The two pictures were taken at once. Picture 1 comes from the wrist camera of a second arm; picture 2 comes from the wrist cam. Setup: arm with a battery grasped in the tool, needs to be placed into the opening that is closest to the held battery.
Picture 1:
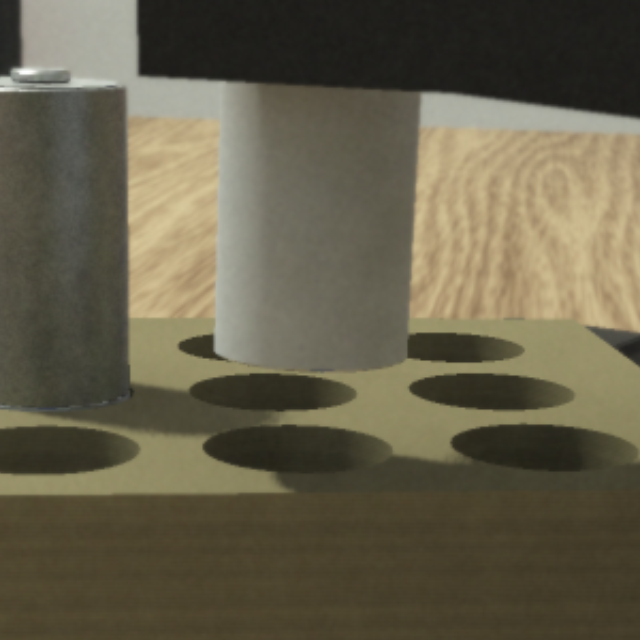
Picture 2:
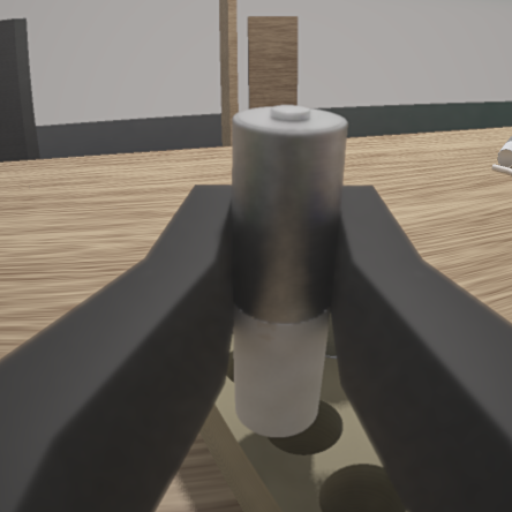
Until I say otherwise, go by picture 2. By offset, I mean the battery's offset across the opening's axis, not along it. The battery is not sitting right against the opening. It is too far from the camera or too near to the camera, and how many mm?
Too near to the camera, by 3.8 mm.

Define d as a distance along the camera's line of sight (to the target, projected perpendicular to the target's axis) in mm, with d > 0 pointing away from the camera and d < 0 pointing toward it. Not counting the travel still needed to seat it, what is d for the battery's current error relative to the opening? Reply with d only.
-3.8

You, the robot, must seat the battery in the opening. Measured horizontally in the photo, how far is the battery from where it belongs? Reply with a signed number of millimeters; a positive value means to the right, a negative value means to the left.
-6.4 mm

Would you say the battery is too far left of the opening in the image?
Yes

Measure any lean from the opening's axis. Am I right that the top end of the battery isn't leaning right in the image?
No
